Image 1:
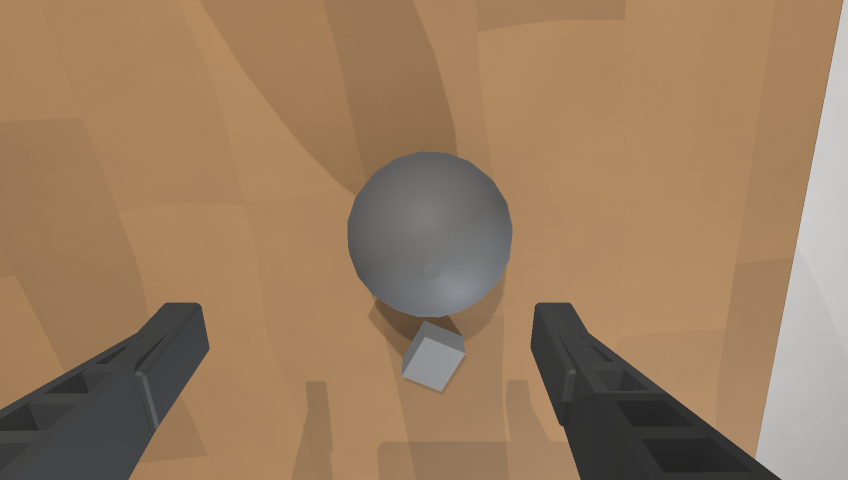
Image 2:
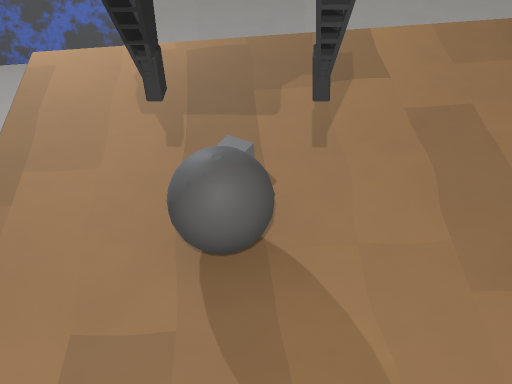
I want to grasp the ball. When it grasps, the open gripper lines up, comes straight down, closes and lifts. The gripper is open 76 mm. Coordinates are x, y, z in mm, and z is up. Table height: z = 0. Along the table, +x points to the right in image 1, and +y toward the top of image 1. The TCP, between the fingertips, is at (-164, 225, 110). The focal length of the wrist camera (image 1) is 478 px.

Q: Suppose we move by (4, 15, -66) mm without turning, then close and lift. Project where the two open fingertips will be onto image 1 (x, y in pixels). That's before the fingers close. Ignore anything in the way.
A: (287, 183) and (505, 184)

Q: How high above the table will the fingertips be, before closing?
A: 43 mm

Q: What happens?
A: It slips out as the fingers close.
